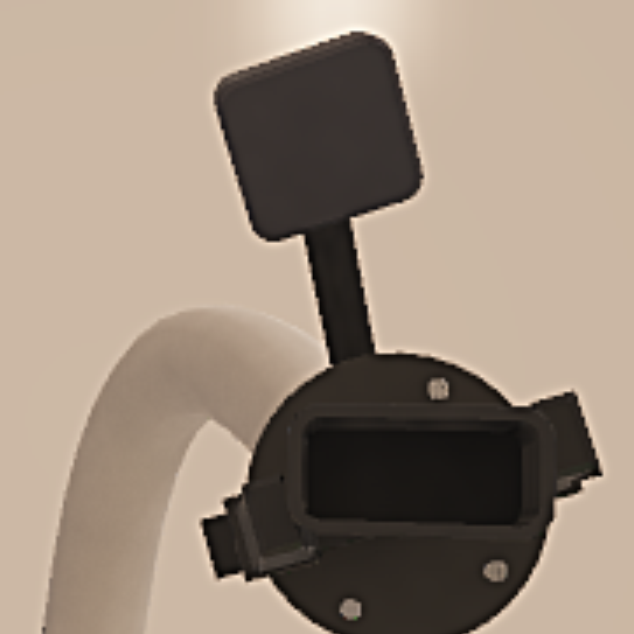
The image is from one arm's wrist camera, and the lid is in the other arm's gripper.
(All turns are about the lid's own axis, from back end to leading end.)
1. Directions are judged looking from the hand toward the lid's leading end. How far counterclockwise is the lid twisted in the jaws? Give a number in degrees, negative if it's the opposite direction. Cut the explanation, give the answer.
+18

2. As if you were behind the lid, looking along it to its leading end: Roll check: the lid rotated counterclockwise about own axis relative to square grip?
yes

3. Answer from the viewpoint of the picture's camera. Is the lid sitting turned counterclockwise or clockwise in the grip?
clockwise

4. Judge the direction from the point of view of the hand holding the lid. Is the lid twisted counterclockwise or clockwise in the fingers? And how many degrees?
18° counterclockwise
